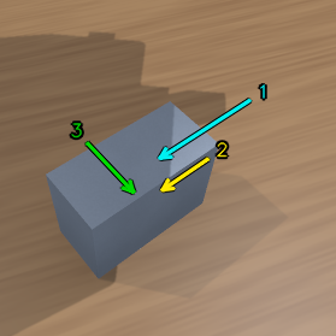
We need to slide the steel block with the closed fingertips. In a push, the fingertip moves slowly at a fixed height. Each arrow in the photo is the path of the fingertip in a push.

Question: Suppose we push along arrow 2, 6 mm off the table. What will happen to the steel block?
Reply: It slides along with almost no turn.
